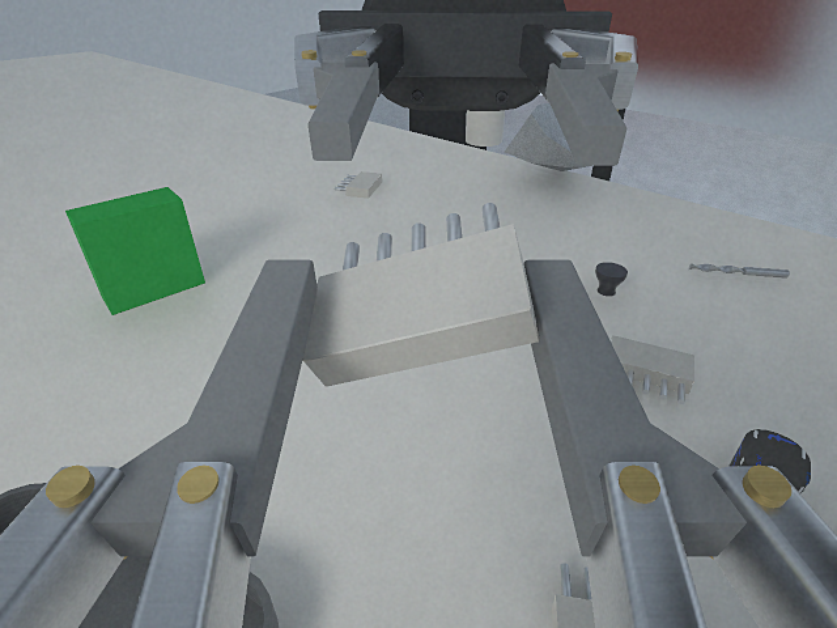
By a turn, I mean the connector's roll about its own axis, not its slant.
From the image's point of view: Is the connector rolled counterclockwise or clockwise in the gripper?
Counterclockwise
